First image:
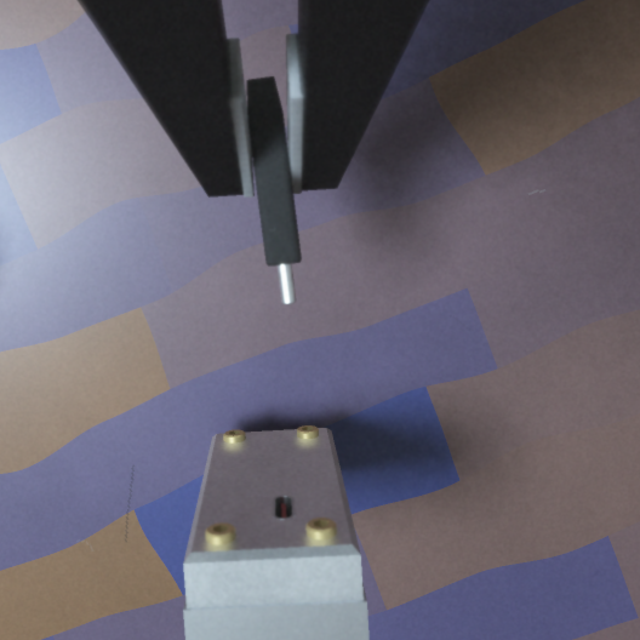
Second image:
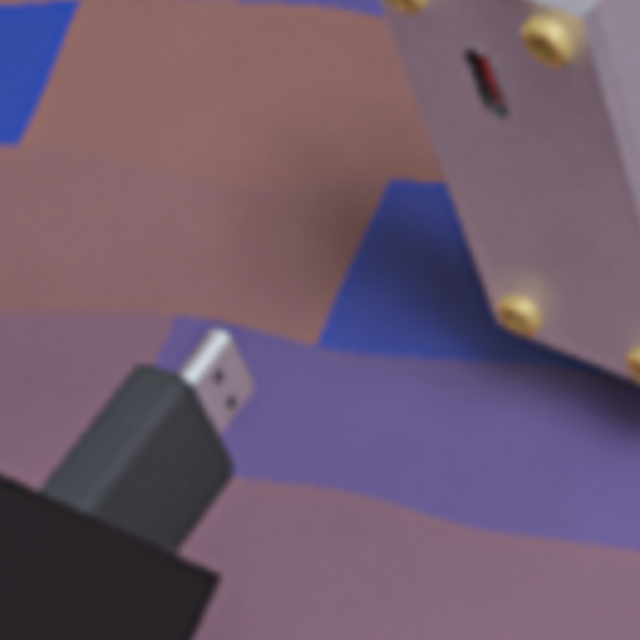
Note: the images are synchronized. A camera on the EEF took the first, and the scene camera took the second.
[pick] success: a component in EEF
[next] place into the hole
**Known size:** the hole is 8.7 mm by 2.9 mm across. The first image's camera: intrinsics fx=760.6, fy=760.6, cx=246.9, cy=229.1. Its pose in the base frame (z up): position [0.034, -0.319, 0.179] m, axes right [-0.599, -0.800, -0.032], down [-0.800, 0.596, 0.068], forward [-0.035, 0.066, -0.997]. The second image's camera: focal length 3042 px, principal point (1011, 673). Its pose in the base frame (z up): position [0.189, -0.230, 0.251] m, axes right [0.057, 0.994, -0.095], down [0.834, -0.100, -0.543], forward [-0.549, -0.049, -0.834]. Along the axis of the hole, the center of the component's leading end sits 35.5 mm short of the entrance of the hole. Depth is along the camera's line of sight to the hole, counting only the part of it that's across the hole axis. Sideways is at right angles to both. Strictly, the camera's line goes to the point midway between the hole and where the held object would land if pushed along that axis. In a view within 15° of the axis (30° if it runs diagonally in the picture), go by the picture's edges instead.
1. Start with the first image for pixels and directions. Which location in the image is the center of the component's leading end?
(288, 300)

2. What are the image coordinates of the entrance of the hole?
(283, 507)

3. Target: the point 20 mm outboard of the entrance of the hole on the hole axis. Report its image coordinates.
(275, 393)

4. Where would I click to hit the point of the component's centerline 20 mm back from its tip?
(274, 184)

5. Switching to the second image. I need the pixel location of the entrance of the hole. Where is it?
(486, 83)

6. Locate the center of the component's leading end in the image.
(234, 358)

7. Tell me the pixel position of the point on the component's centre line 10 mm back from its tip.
(170, 442)

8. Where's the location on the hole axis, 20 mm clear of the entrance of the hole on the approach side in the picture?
(359, 233)

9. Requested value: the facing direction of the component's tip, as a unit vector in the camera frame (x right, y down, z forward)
[0.44, -0.77, 0.46]

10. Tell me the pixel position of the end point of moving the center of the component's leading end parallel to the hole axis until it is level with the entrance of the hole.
(463, 88)

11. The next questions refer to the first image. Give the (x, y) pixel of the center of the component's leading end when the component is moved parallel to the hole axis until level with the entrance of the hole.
(301, 501)

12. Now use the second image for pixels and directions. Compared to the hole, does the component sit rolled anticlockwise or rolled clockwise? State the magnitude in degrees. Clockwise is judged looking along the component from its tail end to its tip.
0.0°

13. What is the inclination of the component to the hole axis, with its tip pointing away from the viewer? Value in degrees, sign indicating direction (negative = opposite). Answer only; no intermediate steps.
2.3

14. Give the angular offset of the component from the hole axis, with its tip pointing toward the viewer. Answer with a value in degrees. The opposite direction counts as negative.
-2.3

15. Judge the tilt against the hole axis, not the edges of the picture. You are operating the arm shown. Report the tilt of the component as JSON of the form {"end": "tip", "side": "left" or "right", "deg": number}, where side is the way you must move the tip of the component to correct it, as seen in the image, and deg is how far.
{"end": "tip", "side": "right", "deg": 2.7}

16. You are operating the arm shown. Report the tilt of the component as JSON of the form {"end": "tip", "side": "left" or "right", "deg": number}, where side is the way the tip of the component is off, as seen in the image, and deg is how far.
{"end": "tip", "side": "left", "deg": 2.7}

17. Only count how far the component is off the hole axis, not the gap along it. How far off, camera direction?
4 mm too far from the camera.

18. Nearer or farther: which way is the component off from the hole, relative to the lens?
Farther
